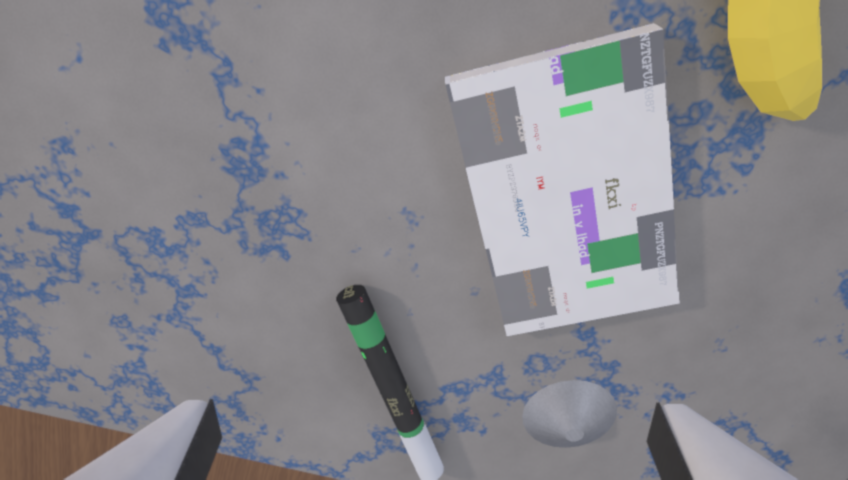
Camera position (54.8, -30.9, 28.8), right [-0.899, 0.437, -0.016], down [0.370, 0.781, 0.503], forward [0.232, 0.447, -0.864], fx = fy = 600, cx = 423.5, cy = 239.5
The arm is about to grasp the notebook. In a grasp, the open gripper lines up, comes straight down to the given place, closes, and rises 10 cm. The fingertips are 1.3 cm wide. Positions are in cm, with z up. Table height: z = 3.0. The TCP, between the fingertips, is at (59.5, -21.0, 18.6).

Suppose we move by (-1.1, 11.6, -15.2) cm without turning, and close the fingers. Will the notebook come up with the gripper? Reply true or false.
false

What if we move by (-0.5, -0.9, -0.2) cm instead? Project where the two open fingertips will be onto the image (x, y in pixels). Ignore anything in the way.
(214, 379) and (656, 382)

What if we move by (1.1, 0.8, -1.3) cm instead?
(217, 412) and (604, 415)

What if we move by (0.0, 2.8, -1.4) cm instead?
(292, 445) and (662, 448)

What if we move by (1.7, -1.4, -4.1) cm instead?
(187, 297) and (537, 298)

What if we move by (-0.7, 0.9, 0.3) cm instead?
(258, 442) and (691, 446)

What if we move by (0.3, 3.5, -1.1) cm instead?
(295, 474) and (662, 477)
